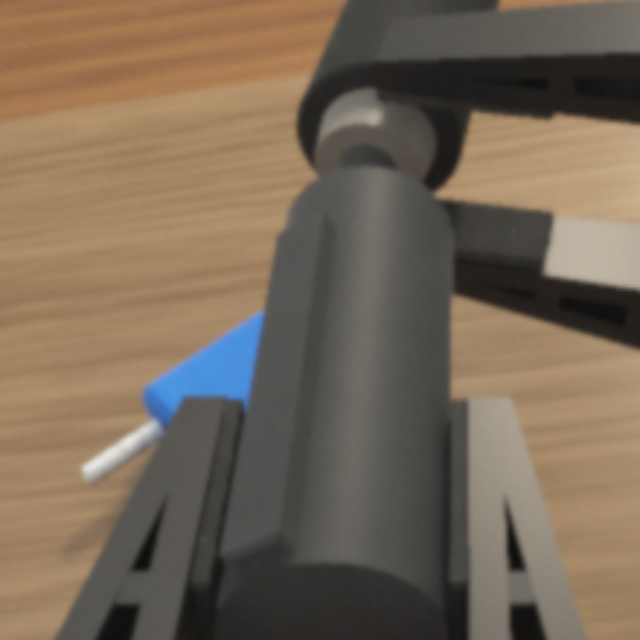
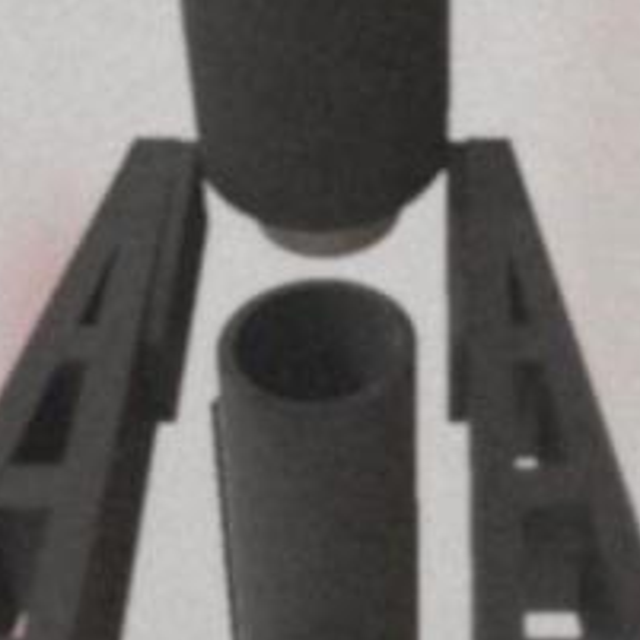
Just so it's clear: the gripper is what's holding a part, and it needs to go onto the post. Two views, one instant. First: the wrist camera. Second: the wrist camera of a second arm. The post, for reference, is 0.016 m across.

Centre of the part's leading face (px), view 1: (368, 233)
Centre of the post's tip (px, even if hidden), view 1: (360, 191)
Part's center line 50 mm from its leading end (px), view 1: (338, 565)
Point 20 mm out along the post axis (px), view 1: (326, 289)
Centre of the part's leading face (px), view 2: (316, 341)
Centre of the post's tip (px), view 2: (330, 240)
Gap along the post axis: 11 mm
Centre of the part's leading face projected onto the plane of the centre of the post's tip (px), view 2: (311, 265)
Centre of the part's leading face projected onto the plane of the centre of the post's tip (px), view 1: (384, 183)
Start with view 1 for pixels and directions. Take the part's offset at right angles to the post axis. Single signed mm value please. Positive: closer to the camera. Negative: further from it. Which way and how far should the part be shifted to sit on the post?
-3
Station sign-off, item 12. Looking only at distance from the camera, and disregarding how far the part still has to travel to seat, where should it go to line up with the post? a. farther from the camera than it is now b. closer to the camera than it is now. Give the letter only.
a
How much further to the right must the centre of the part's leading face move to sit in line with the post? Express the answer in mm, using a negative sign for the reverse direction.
-3
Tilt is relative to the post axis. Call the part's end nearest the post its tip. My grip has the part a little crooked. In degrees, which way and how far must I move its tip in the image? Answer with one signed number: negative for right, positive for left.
-7.5°
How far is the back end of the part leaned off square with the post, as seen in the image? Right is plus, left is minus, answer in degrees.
7.5°
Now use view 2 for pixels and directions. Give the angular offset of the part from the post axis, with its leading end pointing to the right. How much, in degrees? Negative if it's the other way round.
1.0
